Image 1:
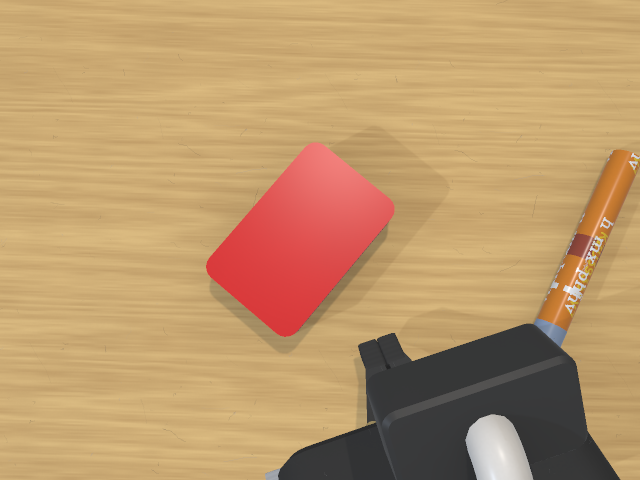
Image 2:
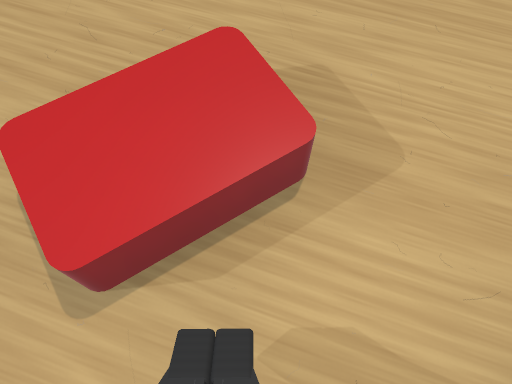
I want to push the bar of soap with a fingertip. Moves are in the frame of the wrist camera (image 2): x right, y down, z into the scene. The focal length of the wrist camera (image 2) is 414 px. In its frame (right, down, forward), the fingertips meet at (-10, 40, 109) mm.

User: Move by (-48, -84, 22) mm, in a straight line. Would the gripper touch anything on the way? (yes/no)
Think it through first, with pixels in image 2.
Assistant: Path of the gripper's tip: (216, 345) to (72, 54)
Height above the table: 18 mm to 34 mm
After 30 mm, a finger hits the bar of soap at (132, 237).
Answer: yes

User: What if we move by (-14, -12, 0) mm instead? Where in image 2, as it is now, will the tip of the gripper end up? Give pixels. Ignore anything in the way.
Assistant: (161, 301)
